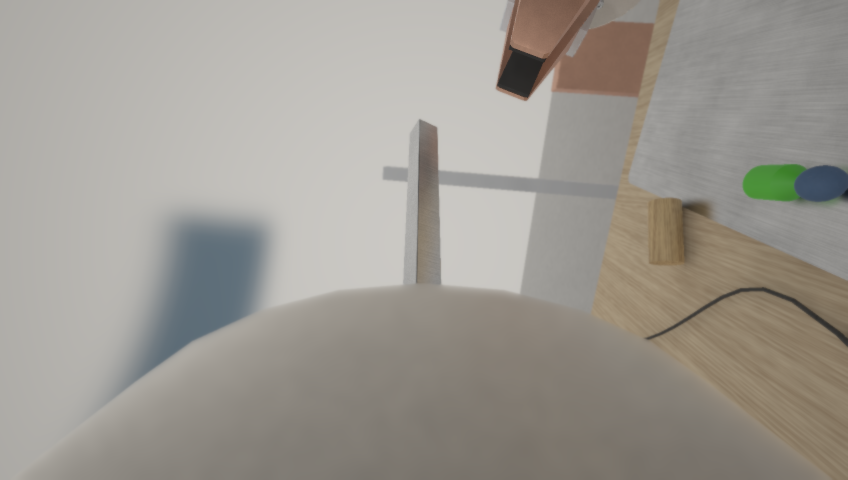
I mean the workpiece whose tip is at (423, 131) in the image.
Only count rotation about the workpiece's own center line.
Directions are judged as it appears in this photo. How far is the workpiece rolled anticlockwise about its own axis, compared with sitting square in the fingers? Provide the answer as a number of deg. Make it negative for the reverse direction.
-29
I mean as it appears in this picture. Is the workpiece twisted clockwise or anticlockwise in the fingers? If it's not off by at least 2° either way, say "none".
clockwise
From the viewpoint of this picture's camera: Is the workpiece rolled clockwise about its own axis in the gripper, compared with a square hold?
yes
